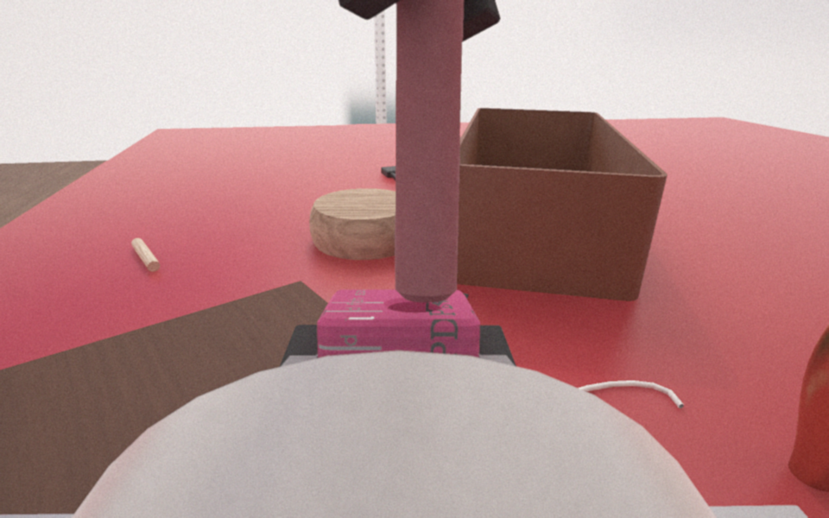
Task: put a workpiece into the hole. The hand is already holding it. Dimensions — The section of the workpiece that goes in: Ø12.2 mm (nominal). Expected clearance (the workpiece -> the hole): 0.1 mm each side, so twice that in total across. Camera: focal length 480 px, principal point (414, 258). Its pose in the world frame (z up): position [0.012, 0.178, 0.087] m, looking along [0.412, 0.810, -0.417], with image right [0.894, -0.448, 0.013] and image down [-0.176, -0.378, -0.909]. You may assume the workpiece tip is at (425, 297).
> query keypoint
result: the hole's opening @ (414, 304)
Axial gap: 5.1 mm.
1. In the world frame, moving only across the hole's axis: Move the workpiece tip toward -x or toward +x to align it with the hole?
+x
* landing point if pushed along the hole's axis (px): (425, 322)
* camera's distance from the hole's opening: 11.1 cm
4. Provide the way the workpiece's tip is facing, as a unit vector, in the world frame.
[-0.12, -0.24, -0.96]
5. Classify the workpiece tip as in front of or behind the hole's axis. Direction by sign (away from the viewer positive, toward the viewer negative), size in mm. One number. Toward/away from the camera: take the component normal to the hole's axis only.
-14.0
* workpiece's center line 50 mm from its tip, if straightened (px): (429, 31)
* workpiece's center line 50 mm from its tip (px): (429, 31)
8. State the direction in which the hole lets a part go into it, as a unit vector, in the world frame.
[-0.12, -0.24, -0.96]
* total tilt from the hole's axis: 0°
